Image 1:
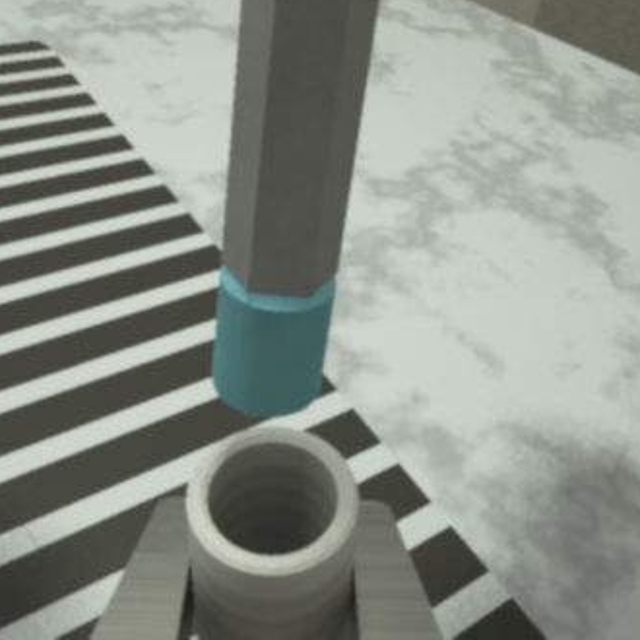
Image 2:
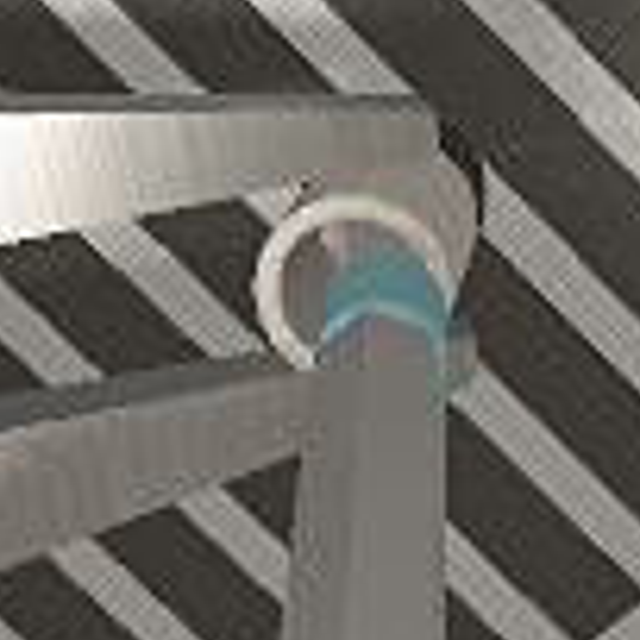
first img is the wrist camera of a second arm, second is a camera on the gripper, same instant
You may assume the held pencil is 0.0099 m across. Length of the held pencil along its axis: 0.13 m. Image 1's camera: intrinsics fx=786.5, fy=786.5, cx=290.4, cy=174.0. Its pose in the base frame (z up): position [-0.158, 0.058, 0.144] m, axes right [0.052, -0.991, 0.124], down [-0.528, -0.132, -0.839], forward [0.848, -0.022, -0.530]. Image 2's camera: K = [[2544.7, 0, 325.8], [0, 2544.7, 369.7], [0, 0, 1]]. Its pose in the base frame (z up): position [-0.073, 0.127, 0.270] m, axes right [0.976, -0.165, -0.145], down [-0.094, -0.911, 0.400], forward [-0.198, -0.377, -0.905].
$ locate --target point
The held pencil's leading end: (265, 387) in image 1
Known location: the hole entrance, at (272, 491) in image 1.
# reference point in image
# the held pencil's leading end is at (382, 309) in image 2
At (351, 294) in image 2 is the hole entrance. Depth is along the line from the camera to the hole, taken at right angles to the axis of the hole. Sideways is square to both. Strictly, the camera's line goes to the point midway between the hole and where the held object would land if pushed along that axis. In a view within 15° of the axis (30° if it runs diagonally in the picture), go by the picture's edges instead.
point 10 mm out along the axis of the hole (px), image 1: (273, 416)
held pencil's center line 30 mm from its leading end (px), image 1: (301, 75)
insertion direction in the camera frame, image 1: [-0.02, 0.86, 0.51]
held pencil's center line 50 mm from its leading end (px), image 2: (367, 599)
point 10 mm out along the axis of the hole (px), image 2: (333, 328)
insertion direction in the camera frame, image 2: [0.14, -0.30, 0.94]
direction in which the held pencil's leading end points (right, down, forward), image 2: [0.04, -0.36, 0.93]
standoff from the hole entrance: 9.4 mm
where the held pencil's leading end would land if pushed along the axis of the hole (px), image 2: (397, 277)
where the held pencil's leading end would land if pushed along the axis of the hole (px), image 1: (265, 456)

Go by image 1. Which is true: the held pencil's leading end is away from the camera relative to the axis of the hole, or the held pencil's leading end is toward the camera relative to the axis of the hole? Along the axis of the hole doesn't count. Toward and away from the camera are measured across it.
away

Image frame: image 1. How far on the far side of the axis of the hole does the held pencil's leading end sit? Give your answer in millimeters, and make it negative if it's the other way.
4.0

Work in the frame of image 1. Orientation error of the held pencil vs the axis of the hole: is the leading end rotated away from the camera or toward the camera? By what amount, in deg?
toward, 5 degrees

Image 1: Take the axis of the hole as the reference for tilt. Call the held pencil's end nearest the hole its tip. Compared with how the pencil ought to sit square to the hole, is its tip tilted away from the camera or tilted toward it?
Toward it

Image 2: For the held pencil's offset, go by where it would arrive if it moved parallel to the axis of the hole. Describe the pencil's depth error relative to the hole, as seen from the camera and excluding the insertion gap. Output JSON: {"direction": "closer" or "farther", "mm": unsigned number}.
{"direction": "closer", "mm": 2.9}

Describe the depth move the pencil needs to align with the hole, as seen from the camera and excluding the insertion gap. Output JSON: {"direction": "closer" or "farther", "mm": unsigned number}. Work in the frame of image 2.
{"direction": "farther", "mm": 2.9}
